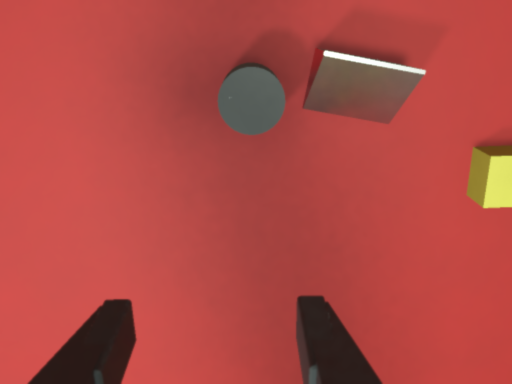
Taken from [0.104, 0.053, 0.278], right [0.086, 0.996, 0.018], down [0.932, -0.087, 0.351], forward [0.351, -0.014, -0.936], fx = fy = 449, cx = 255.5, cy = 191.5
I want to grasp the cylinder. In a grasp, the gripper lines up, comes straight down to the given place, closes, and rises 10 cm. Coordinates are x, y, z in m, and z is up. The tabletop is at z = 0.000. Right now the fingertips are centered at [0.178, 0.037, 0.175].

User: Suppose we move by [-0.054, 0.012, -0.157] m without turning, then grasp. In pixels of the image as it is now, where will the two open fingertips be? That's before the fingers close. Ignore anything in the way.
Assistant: [204, 64] and [283, 63]

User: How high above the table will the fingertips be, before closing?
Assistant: 0.018 m

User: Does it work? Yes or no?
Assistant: No

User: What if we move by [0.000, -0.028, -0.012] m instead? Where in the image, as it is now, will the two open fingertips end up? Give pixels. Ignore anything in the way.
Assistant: [50, 302] and [198, 299]

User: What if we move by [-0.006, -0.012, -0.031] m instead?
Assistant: [116, 250] and [248, 248]

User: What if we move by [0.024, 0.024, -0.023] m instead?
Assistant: [234, 331] and [364, 328]

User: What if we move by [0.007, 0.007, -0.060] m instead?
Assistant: [189, 240] and [298, 239]
